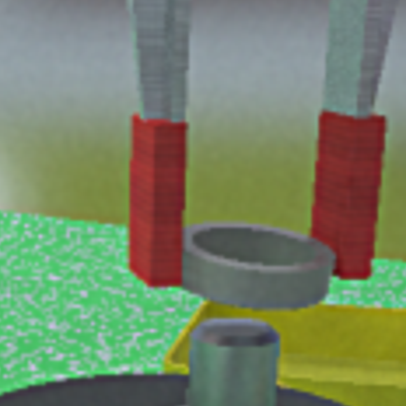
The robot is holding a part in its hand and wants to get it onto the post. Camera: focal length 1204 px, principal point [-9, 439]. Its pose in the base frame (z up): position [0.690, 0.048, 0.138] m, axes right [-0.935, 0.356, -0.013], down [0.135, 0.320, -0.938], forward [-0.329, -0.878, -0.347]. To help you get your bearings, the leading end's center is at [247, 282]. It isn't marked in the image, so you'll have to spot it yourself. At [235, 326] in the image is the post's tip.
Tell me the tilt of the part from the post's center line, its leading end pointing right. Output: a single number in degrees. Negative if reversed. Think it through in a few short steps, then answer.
Leading end at [247, 282]
10 mm back along its center line: [255, 238]
If it were straight, that would be at [250, 237]
The difference has a component of 4.8 px right
At about 4.67 px/mm, that's 4.8 / 4.67 = 1.0 mm
Its rear end leans asin(1.0 / 10) = 6° that way, so its leading end points left
Answer: -6
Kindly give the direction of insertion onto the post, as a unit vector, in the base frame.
[0.00, 0.00, -1.00]
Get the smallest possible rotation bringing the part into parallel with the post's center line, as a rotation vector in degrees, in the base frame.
[8, 2, 0]
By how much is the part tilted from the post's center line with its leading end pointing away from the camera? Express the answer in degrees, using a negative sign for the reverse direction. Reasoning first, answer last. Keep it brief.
If it were straight, the part would be seen about 77° from end-on
It's seen about 72° from end-on
Its rear end leans 77 - 72 = 5° toward the camera, so its leading end points away from the camera
Answer: 5
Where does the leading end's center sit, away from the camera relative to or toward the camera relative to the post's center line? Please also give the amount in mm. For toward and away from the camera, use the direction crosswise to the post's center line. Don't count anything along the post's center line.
Unclear from this view: somewhere between 11.0 mm toward and 2.0 mm away. I'd look again from closer, or from another side.
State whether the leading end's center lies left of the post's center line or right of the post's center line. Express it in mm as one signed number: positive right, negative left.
2.0
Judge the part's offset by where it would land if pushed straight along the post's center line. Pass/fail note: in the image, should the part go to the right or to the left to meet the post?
To the left
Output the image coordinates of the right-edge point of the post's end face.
[271, 328]
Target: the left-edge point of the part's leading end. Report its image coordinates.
[168, 272]
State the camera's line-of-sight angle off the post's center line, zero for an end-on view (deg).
75
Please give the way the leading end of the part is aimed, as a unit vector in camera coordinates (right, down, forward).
[-0.07, 0.89, 0.45]
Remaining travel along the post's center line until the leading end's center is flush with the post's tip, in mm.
10.6 mm
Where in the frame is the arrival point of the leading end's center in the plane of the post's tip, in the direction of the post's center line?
[244, 328]
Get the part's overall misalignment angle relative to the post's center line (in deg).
8
